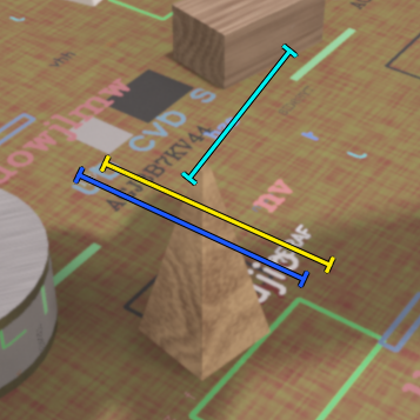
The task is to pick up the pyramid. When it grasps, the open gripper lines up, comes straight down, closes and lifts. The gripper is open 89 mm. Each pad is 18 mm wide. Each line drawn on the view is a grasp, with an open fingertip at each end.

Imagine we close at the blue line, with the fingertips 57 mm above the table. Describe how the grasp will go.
It's held firmly, and lifts cleanly.
